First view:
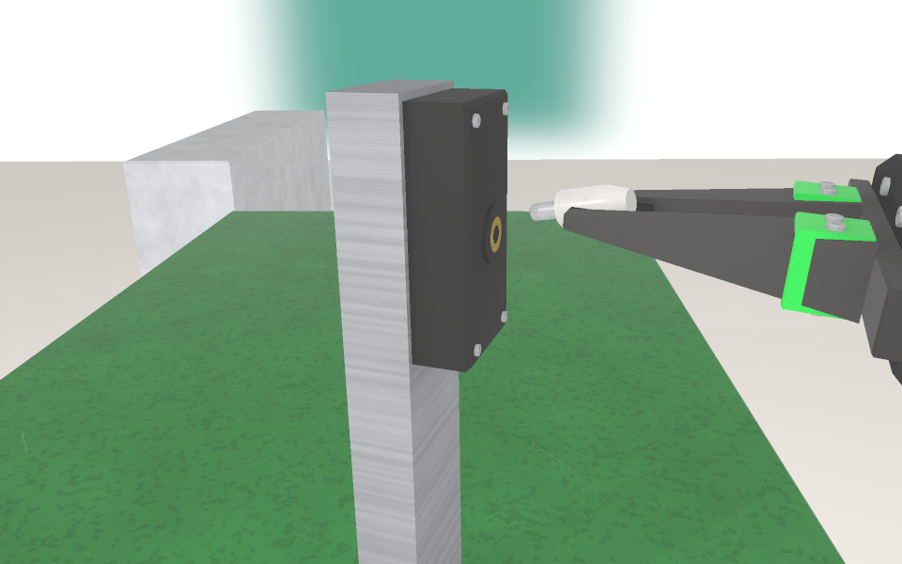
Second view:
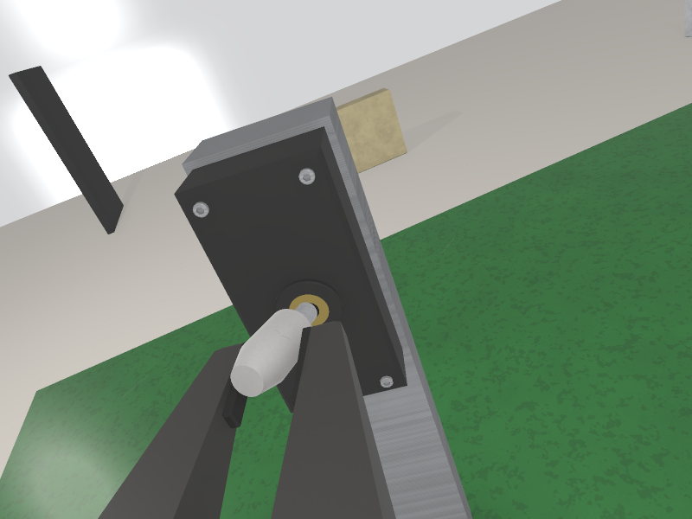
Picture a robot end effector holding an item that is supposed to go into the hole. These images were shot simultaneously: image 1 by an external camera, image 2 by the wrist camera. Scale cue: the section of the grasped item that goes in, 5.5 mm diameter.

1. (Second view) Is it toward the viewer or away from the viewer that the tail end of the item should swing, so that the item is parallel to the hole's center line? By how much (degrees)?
5.8 degrees away

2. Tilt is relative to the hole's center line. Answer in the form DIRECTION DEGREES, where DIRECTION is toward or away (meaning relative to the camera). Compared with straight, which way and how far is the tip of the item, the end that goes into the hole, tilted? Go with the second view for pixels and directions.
away 5.8
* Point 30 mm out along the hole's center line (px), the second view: (300, 385)
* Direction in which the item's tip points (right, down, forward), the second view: [0.31, -0.35, 0.88]

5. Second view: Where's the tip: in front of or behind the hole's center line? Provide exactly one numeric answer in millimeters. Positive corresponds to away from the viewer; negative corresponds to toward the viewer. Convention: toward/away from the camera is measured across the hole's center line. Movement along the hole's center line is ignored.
-8.0

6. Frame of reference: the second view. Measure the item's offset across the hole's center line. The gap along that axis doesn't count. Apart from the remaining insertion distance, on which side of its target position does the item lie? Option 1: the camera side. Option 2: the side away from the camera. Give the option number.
1
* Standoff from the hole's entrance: 10.9 mm
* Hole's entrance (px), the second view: (309, 311)
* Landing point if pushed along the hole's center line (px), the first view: (499, 209)
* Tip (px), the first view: (532, 212)
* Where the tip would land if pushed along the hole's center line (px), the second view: (311, 287)
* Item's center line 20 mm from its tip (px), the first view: (590, 205)
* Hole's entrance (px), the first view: (496, 234)
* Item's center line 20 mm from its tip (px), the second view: (274, 349)

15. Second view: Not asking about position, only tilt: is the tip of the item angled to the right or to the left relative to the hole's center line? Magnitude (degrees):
18.7 degrees right
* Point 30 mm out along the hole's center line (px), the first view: (590, 242)
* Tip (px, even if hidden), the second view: (308, 310)

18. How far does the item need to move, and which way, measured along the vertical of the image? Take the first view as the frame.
7.9 mm toward the bottom

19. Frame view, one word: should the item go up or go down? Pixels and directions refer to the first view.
down

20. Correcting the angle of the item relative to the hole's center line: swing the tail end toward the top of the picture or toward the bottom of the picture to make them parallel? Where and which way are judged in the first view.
Down

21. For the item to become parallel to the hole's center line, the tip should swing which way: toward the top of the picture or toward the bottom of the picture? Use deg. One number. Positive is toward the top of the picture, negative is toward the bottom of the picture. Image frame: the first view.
+8.7
